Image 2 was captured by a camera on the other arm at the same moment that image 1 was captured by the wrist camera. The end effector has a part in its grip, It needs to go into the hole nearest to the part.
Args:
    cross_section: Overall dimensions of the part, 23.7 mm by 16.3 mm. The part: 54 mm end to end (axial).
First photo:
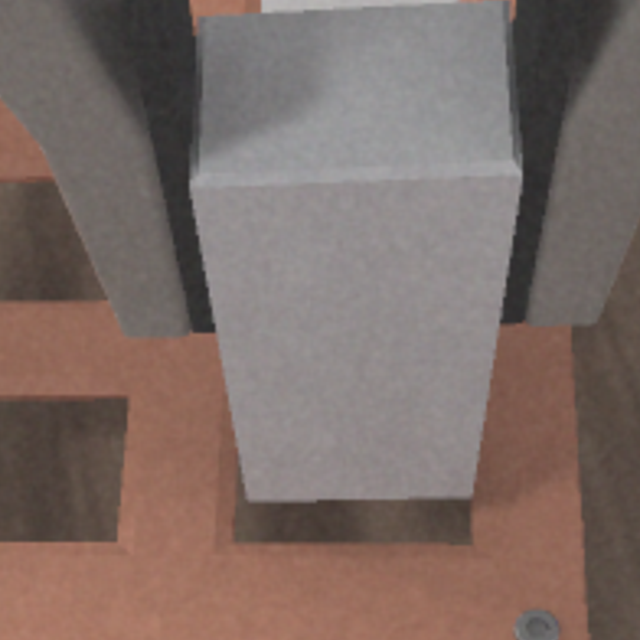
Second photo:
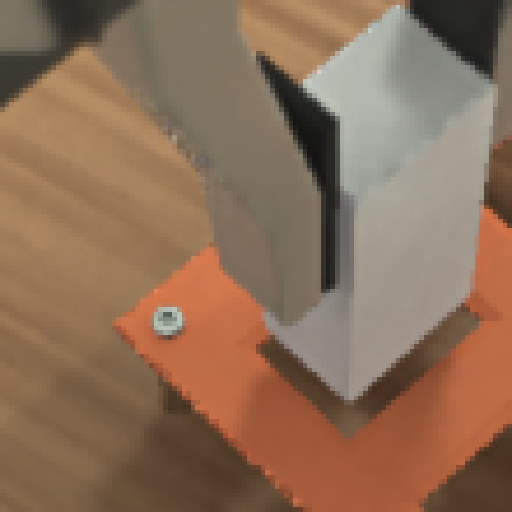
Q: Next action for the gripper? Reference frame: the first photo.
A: It's lined up and straight, so push it straight in.
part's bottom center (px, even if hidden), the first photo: (357, 434)
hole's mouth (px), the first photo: (352, 462)
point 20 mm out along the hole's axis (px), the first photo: (350, 370)
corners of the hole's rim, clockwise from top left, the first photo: (239, 389), (469, 388), (473, 540), (232, 539)
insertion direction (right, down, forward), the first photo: [0.10, 0.40, 0.91]
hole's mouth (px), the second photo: (370, 331)
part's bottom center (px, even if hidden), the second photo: (368, 313)
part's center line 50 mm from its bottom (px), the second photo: (376, 117)
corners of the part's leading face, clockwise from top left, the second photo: (271, 329), (386, 229), (463, 296), (349, 399)
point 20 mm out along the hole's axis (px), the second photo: (373, 263)
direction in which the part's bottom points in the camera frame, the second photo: [-0.03, 0.42, 0.91]
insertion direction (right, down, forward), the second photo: [-0.03, 0.42, 0.91]
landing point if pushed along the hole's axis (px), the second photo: (367, 334)
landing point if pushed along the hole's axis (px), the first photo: (358, 462)
